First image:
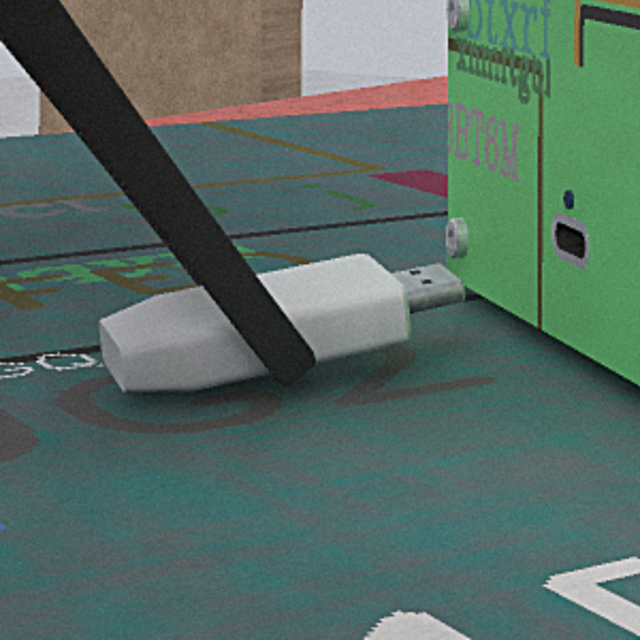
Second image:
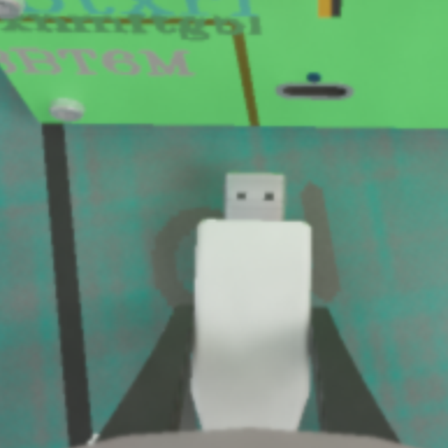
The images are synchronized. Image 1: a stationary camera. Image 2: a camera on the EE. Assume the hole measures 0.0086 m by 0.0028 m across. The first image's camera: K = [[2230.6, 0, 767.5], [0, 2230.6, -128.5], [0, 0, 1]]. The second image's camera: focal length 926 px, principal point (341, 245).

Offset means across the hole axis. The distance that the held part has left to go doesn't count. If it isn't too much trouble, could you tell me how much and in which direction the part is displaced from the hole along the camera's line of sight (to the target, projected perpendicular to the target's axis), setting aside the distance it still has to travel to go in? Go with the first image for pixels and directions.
8.7 mm away from the camera
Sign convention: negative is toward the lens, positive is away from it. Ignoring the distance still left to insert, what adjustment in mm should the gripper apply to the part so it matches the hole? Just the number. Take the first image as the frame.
-8.7
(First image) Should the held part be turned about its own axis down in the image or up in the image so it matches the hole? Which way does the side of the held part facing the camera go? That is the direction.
Up
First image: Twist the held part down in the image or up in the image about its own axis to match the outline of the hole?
Up
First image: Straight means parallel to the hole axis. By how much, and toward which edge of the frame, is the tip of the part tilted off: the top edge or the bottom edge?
7° toward the top edge
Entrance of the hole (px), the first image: (570, 240)
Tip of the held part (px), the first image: (452, 282)
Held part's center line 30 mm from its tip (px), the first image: (162, 344)
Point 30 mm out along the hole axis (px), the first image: (281, 263)
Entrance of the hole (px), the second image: (314, 91)
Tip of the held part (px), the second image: (255, 174)
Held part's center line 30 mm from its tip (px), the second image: (250, 400)
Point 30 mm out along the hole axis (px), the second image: (309, 311)
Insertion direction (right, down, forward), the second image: [0.01, -0.95, 0.31]
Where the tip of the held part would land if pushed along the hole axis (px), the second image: (258, 107)
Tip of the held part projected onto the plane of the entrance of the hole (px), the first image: (543, 274)
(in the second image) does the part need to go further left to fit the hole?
no
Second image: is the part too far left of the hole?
yes
